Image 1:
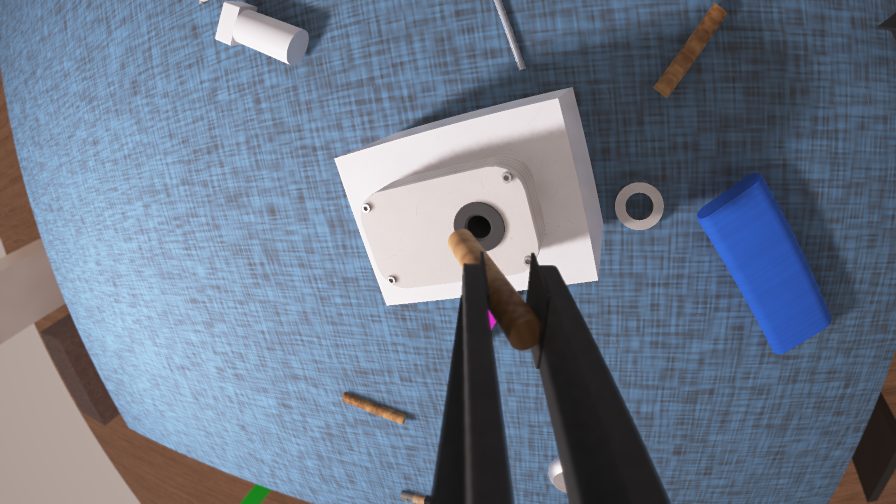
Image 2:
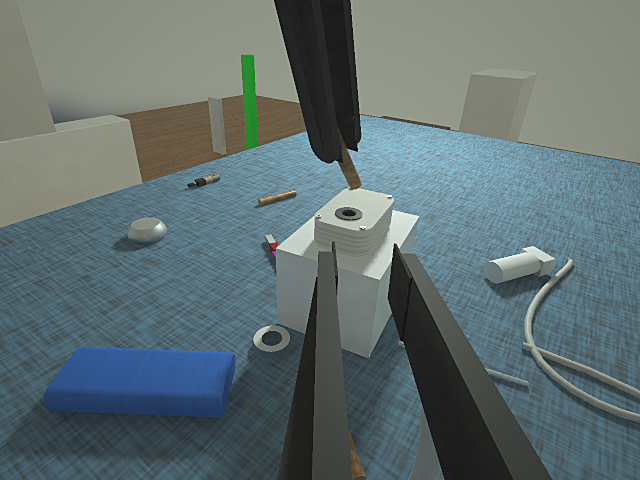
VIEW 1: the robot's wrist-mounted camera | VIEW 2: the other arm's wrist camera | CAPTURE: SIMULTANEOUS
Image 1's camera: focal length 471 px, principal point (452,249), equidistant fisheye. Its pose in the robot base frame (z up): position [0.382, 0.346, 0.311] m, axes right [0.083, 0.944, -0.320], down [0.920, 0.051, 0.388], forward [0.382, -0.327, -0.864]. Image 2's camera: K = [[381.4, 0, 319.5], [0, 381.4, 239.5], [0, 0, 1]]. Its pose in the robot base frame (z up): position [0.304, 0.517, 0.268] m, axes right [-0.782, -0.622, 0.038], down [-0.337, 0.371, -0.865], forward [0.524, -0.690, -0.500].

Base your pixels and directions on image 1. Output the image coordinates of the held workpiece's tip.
(460,241)

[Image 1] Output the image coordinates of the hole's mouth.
(478,227)

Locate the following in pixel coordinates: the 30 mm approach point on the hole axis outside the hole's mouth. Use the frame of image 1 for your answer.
(455,257)

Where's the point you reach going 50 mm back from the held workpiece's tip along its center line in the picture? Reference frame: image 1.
(513,315)

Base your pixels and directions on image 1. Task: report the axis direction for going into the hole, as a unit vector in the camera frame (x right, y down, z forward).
[0.32, -0.39, 0.86]

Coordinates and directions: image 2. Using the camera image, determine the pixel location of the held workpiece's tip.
(355,184)

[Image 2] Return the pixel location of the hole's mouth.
(348,213)

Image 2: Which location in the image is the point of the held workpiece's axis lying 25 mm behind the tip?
(344,160)

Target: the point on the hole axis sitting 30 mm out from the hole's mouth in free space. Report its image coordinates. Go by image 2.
(351,176)

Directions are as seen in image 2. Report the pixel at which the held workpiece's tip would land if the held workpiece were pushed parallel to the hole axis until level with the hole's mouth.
(352,214)

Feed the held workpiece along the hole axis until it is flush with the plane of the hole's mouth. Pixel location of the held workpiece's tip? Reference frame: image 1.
(479,218)

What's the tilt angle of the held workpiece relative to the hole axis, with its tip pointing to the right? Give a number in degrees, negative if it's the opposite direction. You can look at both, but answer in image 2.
+21

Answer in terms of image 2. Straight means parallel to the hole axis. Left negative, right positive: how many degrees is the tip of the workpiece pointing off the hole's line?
21°

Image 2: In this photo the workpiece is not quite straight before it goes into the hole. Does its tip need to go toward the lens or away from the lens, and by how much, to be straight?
Toward the lens, 28°

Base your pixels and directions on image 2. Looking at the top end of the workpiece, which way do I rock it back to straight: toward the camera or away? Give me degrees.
Away from the camera, 28°

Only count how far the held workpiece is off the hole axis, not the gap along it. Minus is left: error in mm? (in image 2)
3.1 mm

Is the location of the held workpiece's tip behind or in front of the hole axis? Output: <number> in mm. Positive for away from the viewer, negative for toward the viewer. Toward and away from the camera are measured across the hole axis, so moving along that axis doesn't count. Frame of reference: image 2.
-2.8

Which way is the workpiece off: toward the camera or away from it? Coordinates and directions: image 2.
Toward the camera, 2.8 mm.

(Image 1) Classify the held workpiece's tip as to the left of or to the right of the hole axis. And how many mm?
Right, 0.4 mm

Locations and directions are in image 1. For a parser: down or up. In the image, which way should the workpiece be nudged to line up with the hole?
down

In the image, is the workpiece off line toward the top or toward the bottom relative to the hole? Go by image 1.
Toward the top
